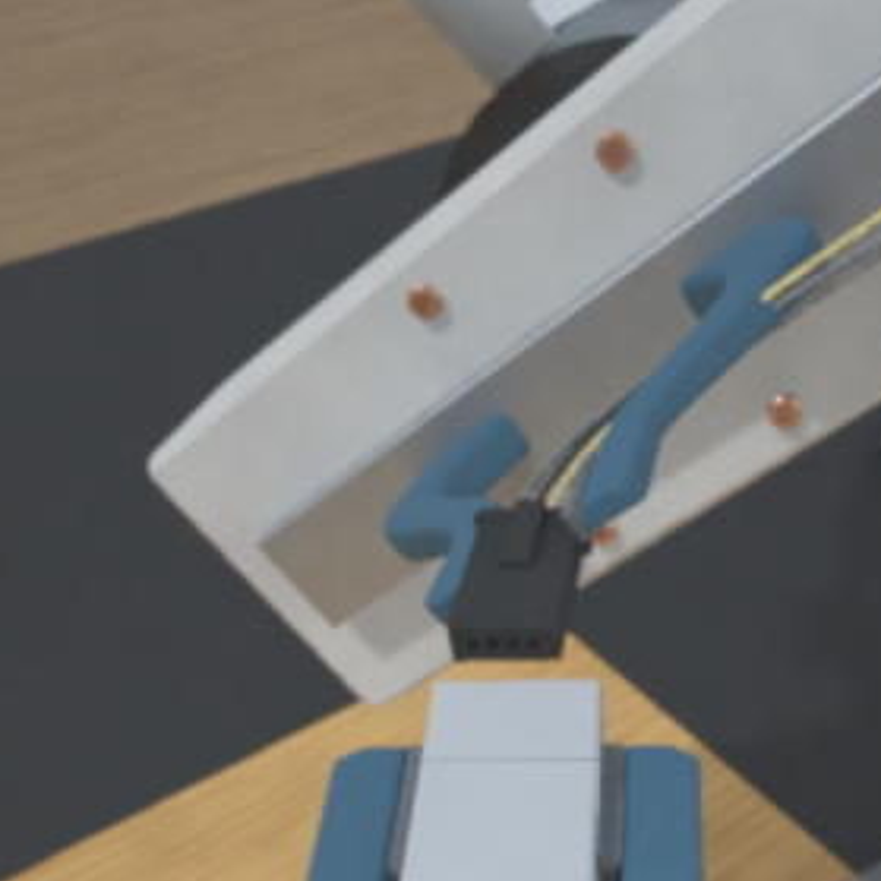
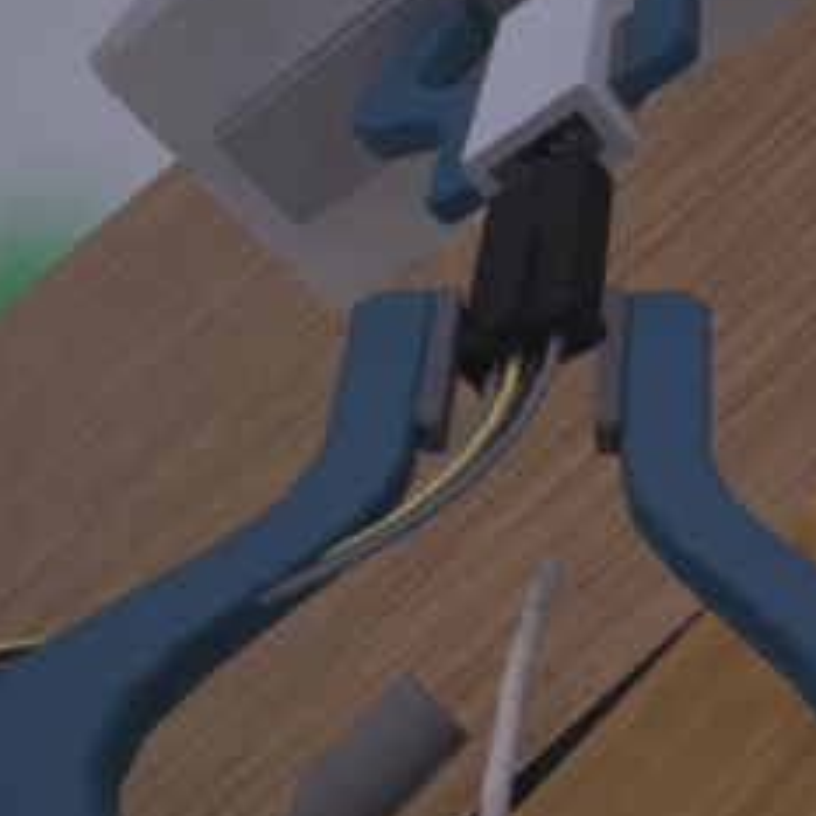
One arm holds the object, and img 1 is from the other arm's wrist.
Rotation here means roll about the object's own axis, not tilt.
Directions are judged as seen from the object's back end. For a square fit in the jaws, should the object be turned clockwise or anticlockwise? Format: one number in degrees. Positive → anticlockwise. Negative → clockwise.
-32

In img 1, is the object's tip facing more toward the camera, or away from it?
toward

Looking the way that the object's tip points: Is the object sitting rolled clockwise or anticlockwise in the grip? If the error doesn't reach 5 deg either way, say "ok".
anticlockwise

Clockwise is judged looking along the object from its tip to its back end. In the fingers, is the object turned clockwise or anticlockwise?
clockwise

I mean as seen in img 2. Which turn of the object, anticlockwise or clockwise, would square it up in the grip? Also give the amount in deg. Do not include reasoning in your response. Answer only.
clockwise, 32 deg
